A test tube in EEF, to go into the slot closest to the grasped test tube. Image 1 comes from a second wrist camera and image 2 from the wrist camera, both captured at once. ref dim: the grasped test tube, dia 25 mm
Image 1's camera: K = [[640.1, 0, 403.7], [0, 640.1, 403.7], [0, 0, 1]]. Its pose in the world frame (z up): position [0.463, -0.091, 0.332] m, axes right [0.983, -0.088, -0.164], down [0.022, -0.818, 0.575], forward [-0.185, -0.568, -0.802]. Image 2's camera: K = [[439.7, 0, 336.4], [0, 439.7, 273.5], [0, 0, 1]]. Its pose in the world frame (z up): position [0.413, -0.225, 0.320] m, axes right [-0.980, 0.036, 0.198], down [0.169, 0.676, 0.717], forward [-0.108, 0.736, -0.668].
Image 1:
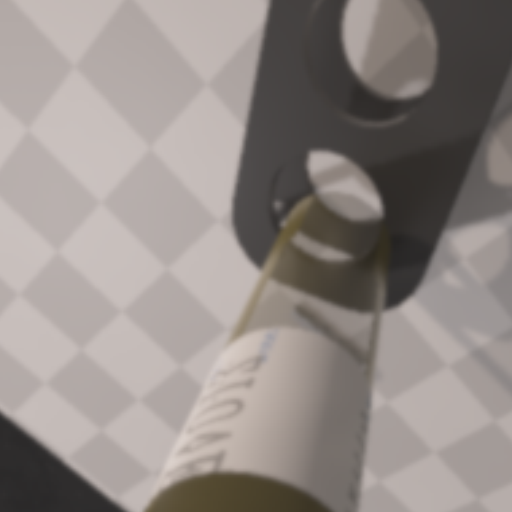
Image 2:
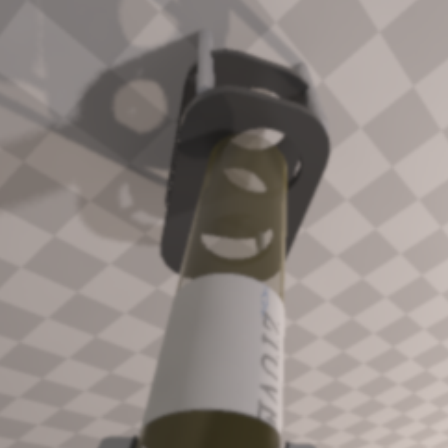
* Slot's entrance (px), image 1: x=324, y=212
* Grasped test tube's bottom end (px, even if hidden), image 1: x=337, y=243
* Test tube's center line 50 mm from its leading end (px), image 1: x=303, y=358
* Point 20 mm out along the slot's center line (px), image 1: x=299, y=243
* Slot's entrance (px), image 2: x=262, y=166
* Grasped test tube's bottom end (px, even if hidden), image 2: x=248, y=167
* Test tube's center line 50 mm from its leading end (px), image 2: x=234, y=277
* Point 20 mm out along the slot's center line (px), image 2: x=267, y=201
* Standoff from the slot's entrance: 7 mm
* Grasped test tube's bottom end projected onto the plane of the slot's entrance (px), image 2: x=247, y=155
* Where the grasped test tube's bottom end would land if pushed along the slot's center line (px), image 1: x=344, y=232

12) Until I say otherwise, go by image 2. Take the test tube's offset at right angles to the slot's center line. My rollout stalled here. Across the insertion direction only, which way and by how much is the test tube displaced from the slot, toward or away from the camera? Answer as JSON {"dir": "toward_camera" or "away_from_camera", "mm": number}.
{"dir": "toward_camera", "mm": 5}

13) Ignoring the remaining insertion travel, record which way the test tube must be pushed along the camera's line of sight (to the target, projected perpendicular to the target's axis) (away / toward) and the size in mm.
Away, 5 mm

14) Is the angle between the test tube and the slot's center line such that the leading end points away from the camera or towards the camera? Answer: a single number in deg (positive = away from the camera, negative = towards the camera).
+1

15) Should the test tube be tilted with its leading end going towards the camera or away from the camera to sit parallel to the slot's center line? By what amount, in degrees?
Towards, 1 deg

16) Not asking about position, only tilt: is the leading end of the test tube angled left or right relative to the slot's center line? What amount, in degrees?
Right, 8 deg
